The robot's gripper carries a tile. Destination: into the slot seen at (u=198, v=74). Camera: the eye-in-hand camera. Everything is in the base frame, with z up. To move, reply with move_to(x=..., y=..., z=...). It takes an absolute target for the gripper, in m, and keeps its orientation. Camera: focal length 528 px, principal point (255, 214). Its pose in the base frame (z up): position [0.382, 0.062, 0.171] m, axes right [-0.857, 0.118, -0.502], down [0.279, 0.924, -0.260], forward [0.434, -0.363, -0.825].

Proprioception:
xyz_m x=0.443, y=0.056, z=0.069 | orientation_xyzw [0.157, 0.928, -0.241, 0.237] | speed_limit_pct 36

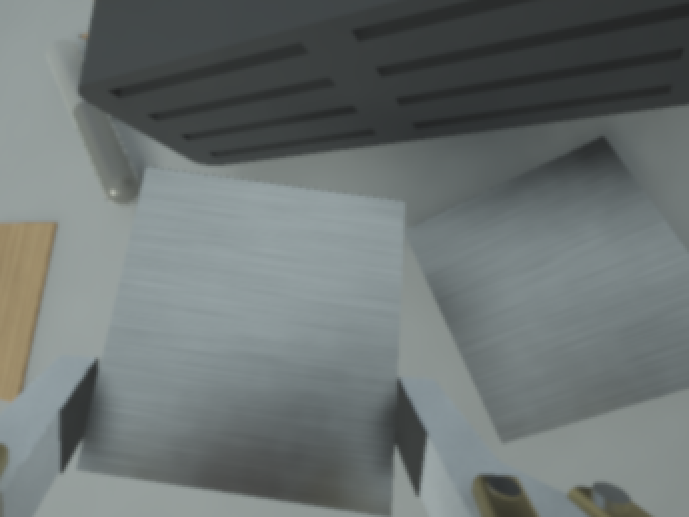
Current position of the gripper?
x=0.443, y=0.056, z=0.069
